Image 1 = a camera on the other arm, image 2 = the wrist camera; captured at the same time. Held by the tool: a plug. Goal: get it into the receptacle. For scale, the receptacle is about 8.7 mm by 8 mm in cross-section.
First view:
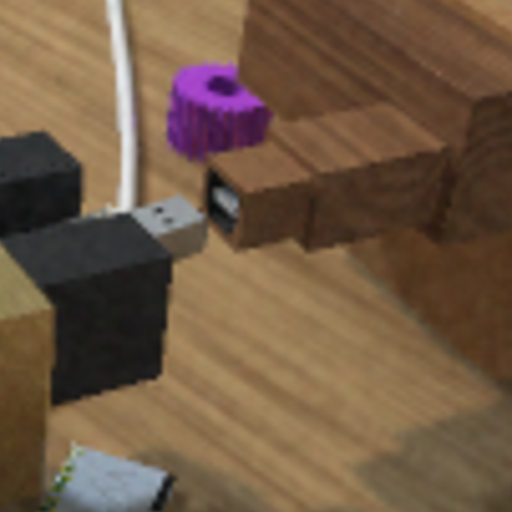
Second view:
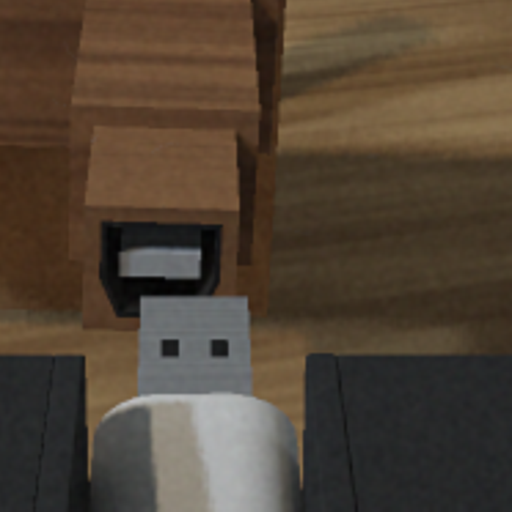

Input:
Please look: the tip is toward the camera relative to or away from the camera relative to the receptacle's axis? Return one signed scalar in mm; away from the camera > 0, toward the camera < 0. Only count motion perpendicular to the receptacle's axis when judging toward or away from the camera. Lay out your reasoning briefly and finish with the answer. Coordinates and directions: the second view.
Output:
The second view: tip at (194, 331), receptacle at (159, 270)
The first view: tip at (194, 224), receptacle at (221, 203)
Let g be the gap along the axis, d the offset away from the second view's camera, and s the offset to the right in the second view
s ≈ 2.8 mm
In the second view it looks 4.4 mm out along the axis: 0.55 g + 0.84 d - 0.02 s = 4.4
In the first view it looks 5.0 mm out along the axis: 0.86 g + 0.3 d - 0.41 s = 5.0
Solving: g = 6.9 mm, d = 0.8 mm
So: 0.8

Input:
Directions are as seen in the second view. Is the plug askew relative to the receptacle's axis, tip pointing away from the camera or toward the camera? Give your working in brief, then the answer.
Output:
If it were straight, the plug would be seen about 35° from end-on
It's seen about 43° from end-on
Its back end leans 43 - 35 = 8° away from the camera, so its tip points toward the camera
So: Toward

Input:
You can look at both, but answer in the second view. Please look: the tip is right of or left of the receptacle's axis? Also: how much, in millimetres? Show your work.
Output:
Tip at (194, 331), receptacle at (159, 270)
Gap along the axis ≈ 6.8 mm
Pushed straight in, it lands at (194, 280)
Its miss has a component of 34.6 px right
Scale that way ≈ 12.54 px/mm
Offset = 34.6 / 12.54 = 2.8 mm
So: 2.8 mm right
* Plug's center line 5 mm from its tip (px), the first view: (167, 234)
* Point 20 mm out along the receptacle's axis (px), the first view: (114, 227)
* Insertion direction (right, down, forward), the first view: [0.90, -0.17, 0.41]
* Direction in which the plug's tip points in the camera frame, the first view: [0.89, -0.29, 0.35]
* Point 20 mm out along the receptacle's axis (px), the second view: (154, 435)
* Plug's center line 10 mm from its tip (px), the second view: (195, 431)
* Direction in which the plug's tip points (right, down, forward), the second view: [-0.01, -0.45, 0.89]
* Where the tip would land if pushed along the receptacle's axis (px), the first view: (230, 216)
